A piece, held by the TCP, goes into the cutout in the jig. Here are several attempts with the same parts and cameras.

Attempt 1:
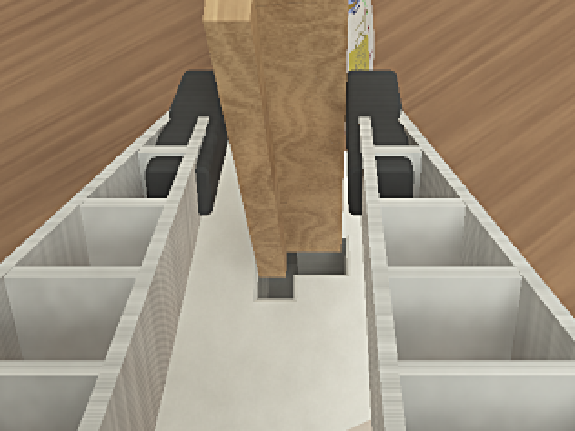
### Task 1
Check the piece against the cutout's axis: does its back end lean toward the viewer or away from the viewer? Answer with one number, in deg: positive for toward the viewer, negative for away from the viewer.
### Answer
0

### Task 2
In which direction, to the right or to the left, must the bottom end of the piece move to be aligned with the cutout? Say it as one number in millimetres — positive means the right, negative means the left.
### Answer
0.0

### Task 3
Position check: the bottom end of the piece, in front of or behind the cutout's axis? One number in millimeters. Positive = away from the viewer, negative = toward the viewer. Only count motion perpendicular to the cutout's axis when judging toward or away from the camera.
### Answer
0.0

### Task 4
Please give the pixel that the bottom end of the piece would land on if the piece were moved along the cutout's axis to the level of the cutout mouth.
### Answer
x=302, y=254

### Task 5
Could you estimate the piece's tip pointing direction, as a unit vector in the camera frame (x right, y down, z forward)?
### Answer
[0.00, 0.57, 0.82]

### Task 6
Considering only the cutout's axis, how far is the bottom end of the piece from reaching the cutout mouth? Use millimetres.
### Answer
11.1 mm

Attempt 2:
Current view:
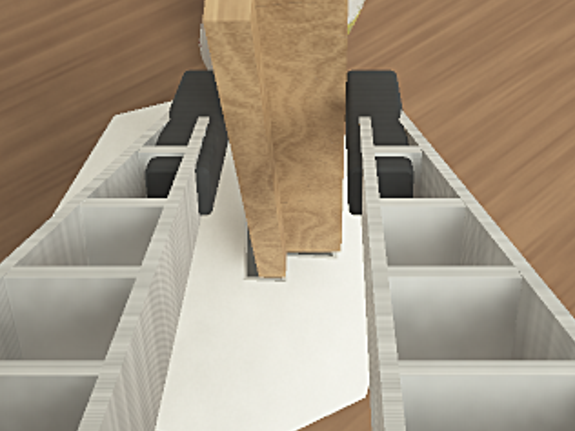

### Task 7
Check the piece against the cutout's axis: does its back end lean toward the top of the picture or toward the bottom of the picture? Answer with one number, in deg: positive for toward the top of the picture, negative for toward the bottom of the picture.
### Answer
8

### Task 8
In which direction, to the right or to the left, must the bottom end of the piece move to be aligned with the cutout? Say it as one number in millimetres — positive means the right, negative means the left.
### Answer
-0.7

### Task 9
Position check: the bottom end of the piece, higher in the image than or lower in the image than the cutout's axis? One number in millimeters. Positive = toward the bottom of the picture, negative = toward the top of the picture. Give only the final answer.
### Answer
3.0

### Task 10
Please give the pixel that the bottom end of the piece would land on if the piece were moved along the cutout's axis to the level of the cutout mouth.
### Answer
x=294, y=245

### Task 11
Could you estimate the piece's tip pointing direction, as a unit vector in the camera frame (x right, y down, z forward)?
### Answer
[0.00, 0.57, 0.82]

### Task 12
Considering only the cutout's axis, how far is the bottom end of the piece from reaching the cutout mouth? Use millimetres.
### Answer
6.9 mm

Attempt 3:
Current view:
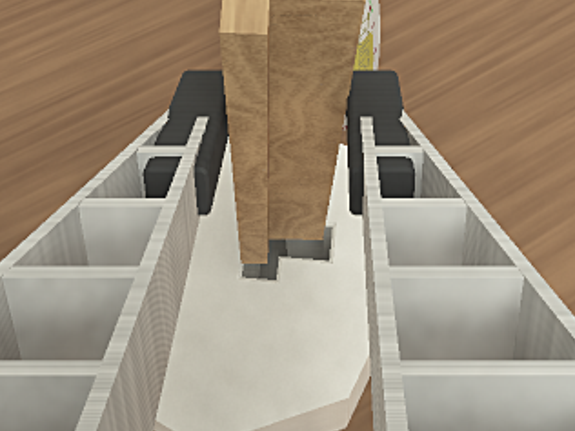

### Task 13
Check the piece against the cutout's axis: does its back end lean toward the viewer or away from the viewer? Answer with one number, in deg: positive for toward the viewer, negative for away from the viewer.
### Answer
4

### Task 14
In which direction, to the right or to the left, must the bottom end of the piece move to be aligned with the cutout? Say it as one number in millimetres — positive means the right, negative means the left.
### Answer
1.2

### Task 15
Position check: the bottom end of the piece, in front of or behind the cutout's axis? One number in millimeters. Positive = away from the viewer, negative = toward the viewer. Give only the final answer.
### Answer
-2.6

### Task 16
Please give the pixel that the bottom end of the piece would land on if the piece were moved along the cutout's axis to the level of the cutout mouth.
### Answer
x=286, y=247

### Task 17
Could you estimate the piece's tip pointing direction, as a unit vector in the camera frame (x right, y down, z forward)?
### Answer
[-0.07, 0.53, 0.85]

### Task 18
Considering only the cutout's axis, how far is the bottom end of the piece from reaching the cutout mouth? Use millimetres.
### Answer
15.4 mm

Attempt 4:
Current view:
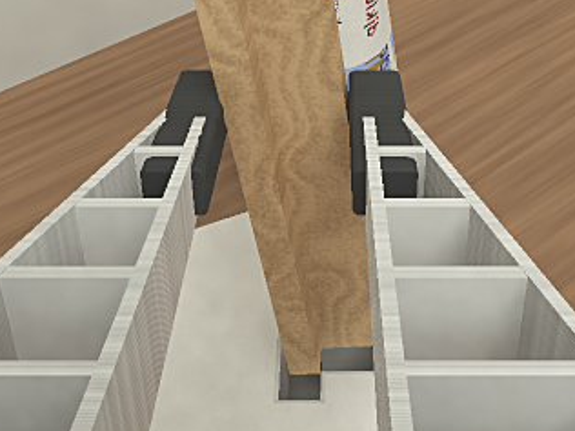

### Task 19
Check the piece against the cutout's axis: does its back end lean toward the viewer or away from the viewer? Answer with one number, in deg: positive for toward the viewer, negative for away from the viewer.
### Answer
-12

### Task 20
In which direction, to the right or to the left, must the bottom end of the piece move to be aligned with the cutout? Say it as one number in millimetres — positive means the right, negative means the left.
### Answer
-1.9

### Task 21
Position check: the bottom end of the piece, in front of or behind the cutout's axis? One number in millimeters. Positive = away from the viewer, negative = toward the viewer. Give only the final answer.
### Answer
0.1

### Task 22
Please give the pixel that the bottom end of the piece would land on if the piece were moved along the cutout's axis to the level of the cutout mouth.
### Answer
x=338, y=347

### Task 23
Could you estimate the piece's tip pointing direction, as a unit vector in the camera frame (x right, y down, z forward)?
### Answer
[0.14, 0.85, 0.51]

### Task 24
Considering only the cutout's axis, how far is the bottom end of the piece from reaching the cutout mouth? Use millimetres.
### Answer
6.6 mm

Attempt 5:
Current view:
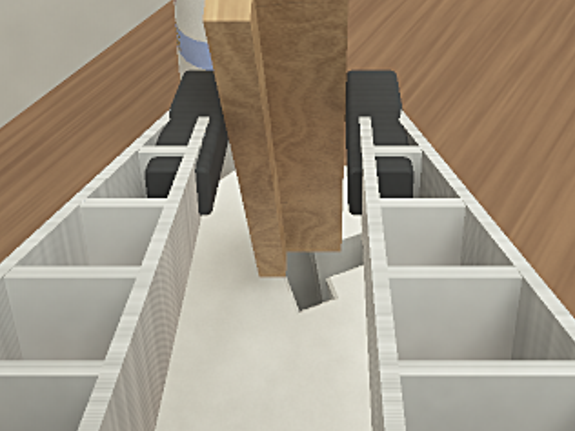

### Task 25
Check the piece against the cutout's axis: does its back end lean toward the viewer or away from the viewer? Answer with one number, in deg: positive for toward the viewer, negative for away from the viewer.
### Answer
16

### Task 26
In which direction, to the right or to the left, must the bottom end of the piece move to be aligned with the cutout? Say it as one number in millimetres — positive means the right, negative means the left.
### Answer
5.8

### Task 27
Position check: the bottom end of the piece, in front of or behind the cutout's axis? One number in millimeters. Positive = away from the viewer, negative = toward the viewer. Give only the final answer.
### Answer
-1.2

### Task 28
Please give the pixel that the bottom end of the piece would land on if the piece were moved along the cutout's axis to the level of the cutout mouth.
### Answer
x=306, y=266

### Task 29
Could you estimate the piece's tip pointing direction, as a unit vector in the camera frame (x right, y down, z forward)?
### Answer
[0.00, 0.57, 0.82]

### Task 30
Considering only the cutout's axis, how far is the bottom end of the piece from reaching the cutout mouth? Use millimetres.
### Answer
12.0 mm
